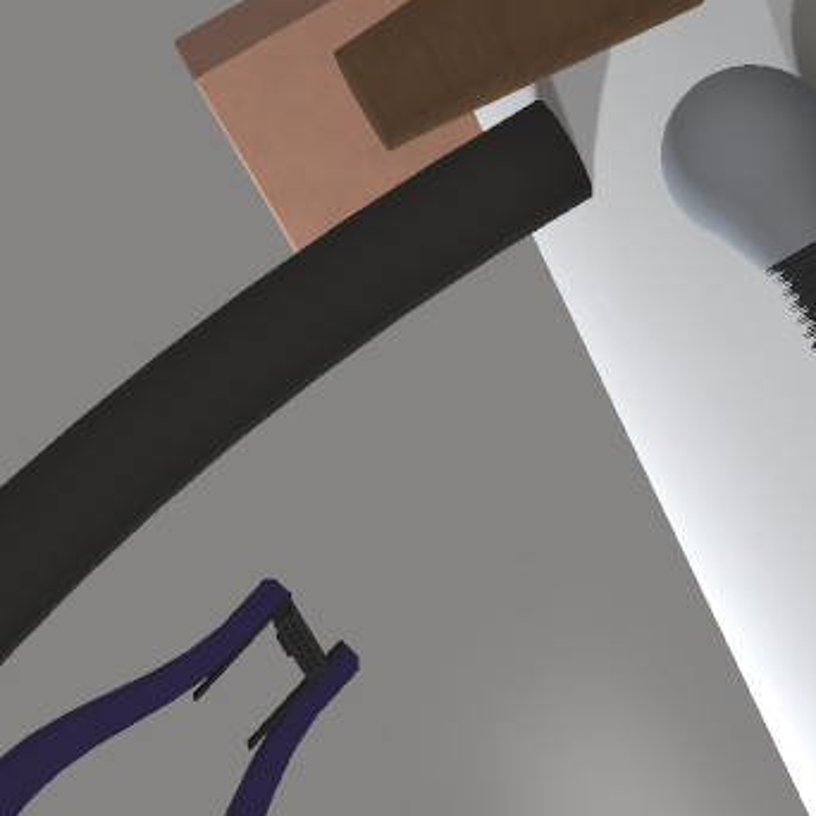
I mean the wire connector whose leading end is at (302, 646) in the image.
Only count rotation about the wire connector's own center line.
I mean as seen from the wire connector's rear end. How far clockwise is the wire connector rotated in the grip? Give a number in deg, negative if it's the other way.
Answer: -16
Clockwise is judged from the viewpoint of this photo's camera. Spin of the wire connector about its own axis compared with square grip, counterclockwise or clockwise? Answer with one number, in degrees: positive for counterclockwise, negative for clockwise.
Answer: -16
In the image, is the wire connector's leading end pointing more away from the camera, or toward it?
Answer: toward
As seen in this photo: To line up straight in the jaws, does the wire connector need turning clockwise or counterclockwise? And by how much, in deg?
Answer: counterclockwise, 16°
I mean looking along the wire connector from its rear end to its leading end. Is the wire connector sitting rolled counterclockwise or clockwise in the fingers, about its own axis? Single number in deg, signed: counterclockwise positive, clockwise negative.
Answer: +16
